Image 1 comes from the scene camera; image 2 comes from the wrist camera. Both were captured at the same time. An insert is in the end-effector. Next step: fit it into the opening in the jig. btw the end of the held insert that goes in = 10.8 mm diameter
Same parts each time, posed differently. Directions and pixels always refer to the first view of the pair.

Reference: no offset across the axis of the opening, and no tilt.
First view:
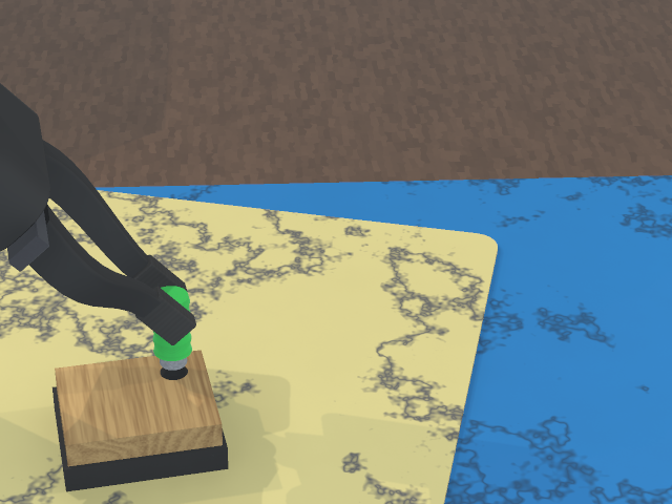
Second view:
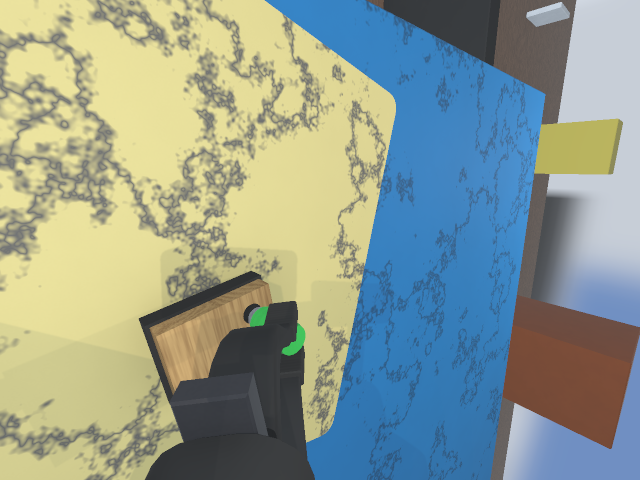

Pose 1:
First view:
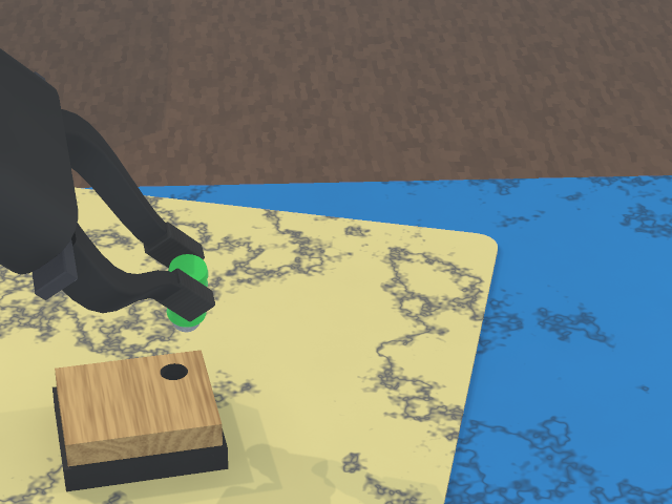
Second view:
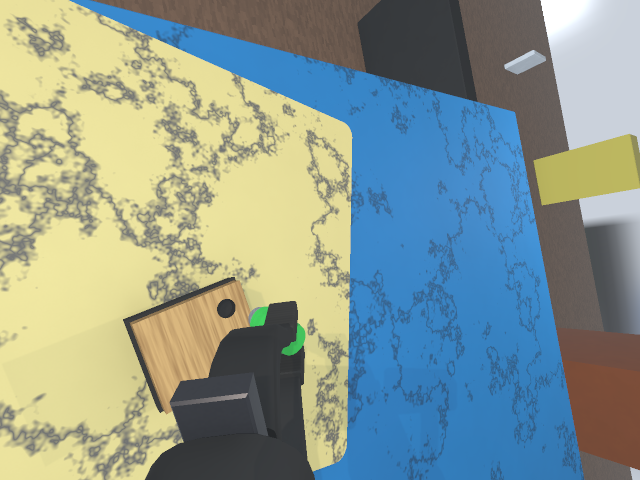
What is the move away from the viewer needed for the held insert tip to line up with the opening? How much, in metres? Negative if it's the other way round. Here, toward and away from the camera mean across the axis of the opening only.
0.0045

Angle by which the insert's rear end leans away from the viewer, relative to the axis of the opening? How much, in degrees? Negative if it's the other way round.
-17

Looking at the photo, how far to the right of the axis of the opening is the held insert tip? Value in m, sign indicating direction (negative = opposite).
0.0056
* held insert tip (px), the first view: (186, 321)
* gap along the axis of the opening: 0.0269 m

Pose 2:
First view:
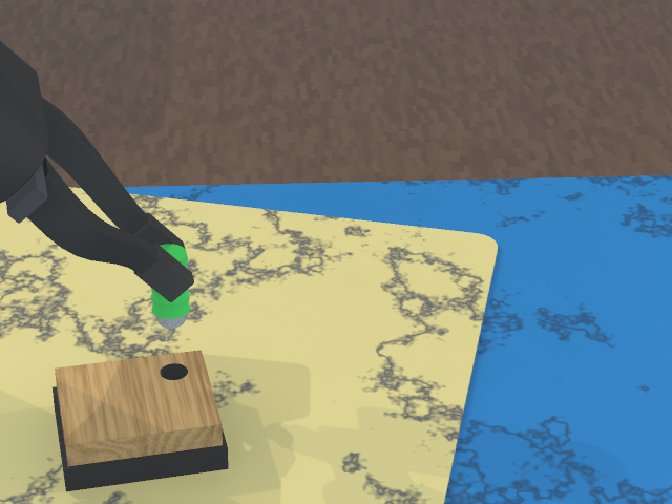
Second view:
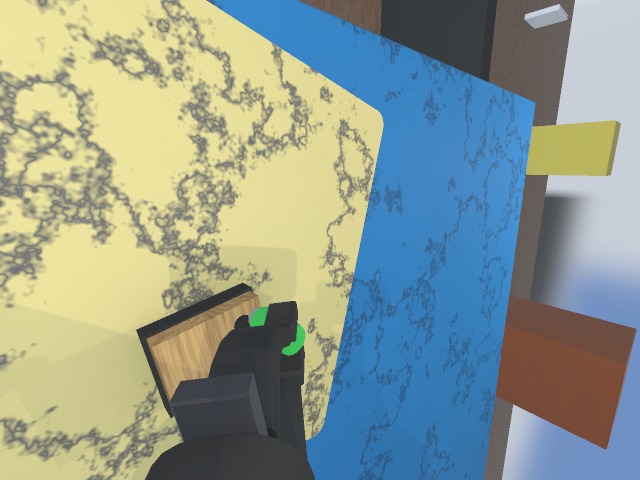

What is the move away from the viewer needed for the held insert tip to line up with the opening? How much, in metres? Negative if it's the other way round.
-0.0111

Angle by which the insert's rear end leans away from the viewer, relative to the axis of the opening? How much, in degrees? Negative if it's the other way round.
0
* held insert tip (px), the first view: (171, 320)
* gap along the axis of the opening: 0.0168 m

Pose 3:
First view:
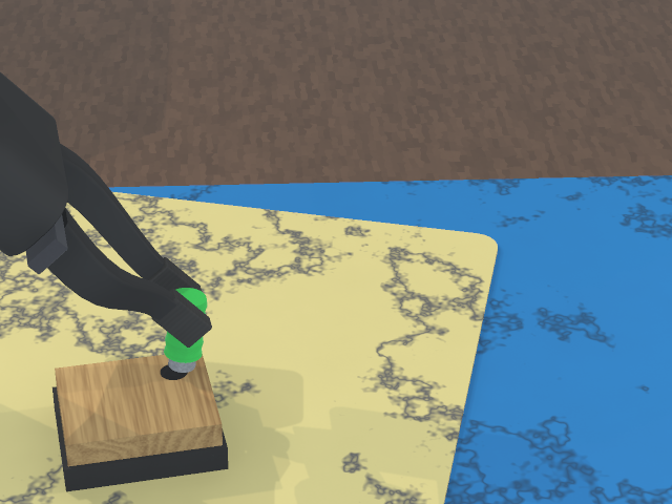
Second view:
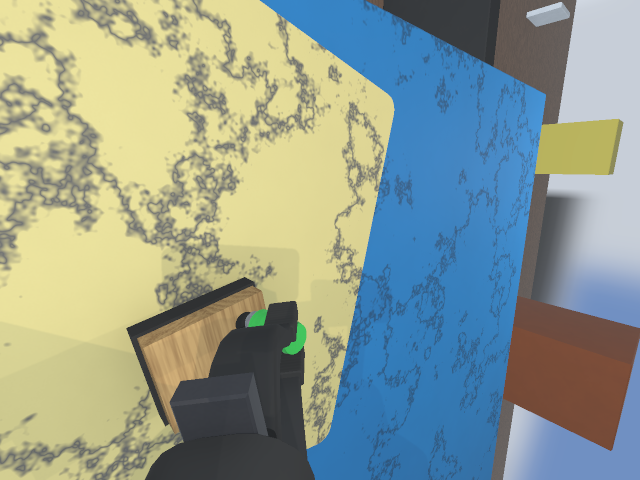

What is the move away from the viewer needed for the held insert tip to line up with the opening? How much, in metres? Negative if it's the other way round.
-0.0004

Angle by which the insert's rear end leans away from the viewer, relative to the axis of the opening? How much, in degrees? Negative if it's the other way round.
3

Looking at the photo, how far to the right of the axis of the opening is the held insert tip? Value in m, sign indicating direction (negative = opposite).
0.0032
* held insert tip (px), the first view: (181, 365)
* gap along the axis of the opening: 0.0026 m

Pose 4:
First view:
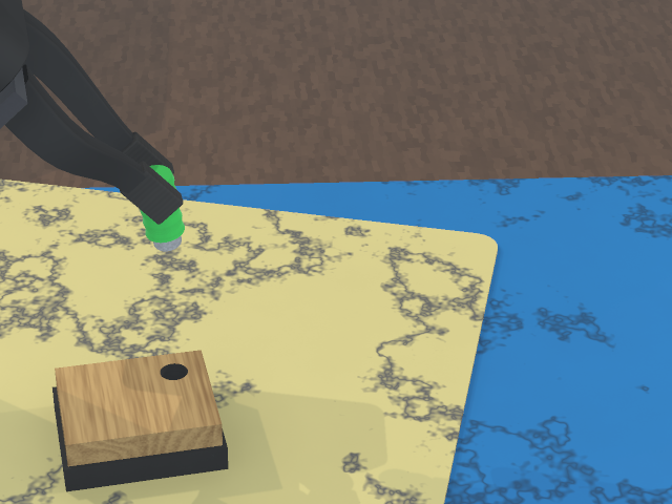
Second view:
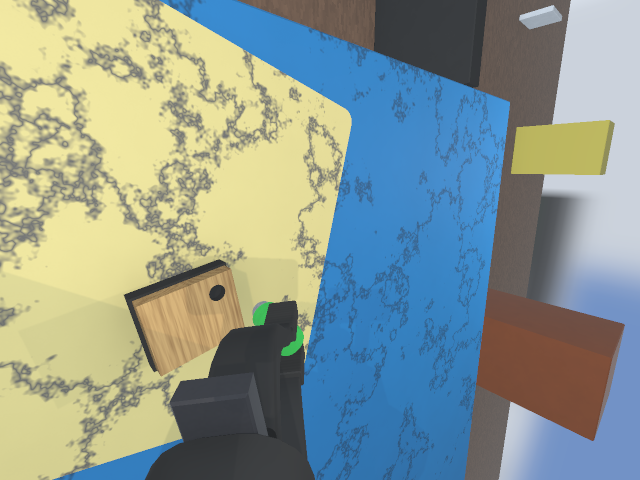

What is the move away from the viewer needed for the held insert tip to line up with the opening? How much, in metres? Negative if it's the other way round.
-0.0074

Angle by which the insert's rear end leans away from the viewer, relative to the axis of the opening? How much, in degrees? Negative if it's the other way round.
-6

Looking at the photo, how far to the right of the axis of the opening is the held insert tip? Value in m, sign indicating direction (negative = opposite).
0.0002
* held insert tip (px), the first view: (168, 242)
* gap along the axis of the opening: 0.0554 m

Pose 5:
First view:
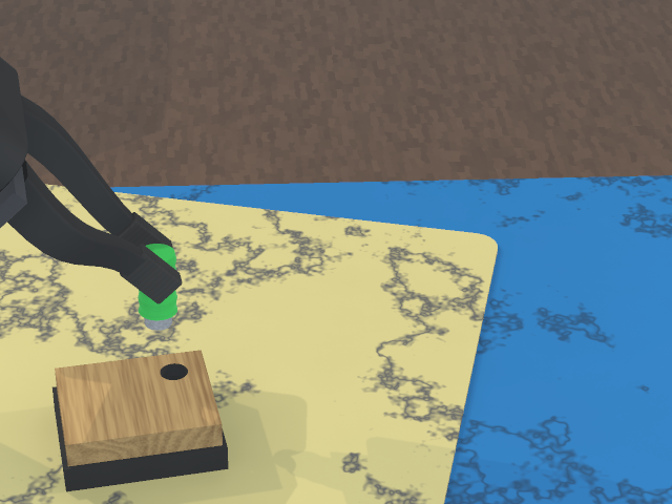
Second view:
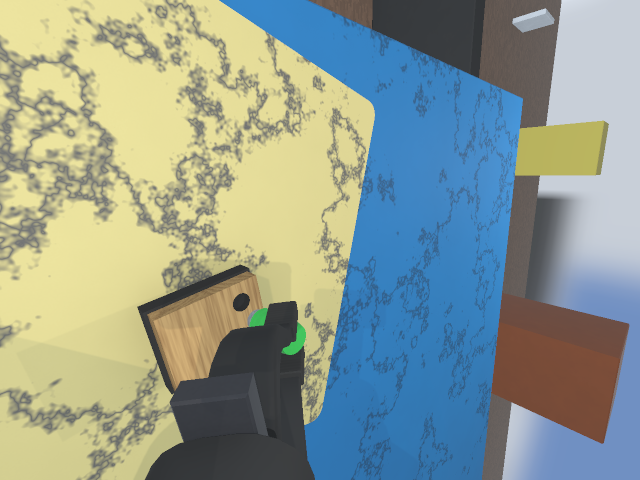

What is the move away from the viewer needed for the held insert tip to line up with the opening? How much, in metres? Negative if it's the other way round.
0.0003

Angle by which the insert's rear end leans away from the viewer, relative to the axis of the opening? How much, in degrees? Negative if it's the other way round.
1

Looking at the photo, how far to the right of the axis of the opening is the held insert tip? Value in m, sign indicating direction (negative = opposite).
-0.0050
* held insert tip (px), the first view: (158, 323)
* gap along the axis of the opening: 0.0240 m
